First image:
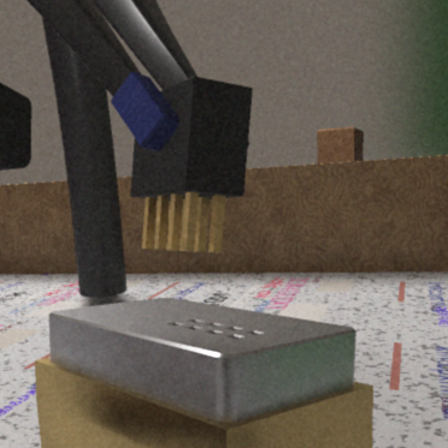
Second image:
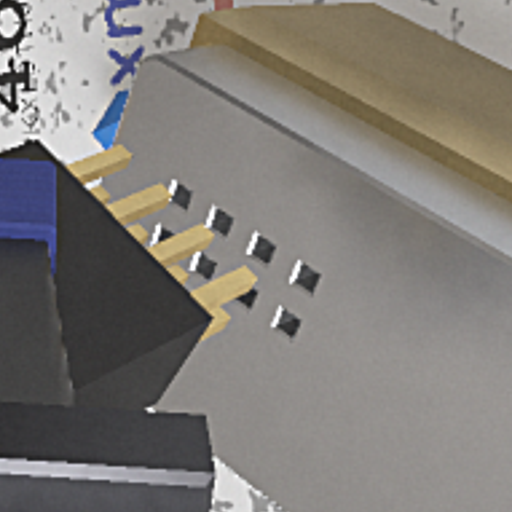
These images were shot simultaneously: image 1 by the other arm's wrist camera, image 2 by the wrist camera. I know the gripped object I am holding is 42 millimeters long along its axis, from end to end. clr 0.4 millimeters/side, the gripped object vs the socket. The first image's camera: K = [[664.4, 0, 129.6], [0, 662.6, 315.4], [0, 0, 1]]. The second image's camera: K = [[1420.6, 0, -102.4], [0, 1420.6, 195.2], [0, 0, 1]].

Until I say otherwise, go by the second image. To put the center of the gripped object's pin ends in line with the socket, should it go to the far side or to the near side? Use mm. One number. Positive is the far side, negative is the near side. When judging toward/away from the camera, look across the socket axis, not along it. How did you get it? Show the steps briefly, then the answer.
The second image: tip at [171, 235], socket at [231, 259]
The first image: tip at [179, 250], socket at [213, 328]
Let g be the gap along the axis, d the offset away from the second image's camera, and s the offset downward in the second image
s ≈ -5.8 mm
In the second image it looks 6.4 mm out along the axis: 0.62 g + 0.79 d + 0.02 s = 6.4
In the first image it looks 21.2 mm out along the axis: 0.98 g + 0.19 s = 21.2
Solving: g = 22.8 mm, d = -9.6 mm
=> 9.6
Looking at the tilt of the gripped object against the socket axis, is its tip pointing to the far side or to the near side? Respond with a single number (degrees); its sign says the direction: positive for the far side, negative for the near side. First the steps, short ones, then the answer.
Tip at [171, 235]
20 mm back along its center line: [70, 281]
If it were straight, that would be at [72, 265]
The difference has a component of 7.7 px to the far side
At about 5.7 px/mm, that's 7.7 / 5.7 = 1.4 mm
Its back end leans asin(1.4 / 20) = 4° that way, so its tip points to the near side
=> -4
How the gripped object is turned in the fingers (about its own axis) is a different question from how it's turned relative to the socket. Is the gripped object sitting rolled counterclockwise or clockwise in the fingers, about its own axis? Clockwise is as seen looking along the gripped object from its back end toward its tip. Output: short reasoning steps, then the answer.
Across its tip, its midline runs from [106, 170] to [240, 304]
Square in the fingers, that would run from [98, 202] to [252, 271]
So it's rolled about 24° clockwise
=> clockwise
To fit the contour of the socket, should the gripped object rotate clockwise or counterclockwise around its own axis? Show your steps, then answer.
Across its tip, its midline runs from [106, 170] to [240, 304]
Matched to the socket, that would run from [100, 188] to [248, 286]
So it's rolled about 14° clockwise
=> counterclockwise
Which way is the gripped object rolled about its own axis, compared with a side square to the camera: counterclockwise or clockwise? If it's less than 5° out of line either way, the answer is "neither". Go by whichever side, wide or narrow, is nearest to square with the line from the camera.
counterclockwise
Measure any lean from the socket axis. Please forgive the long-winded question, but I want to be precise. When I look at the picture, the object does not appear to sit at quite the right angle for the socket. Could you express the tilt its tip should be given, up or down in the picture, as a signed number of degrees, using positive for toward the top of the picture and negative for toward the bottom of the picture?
-5°
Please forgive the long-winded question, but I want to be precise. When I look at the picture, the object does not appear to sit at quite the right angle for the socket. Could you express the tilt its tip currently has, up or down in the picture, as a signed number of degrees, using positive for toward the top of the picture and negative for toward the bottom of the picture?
+5°
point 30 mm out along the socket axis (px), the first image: [214, 222]
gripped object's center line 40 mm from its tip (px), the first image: [190, 101]
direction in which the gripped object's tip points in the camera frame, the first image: [-0.07, 0.99, 0.09]
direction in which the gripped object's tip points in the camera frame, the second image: [0.76, -0.28, 0.59]
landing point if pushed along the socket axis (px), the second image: [269, 205]
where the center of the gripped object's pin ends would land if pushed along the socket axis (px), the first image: [179, 331]
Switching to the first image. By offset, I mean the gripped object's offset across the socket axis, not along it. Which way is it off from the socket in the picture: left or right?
Left
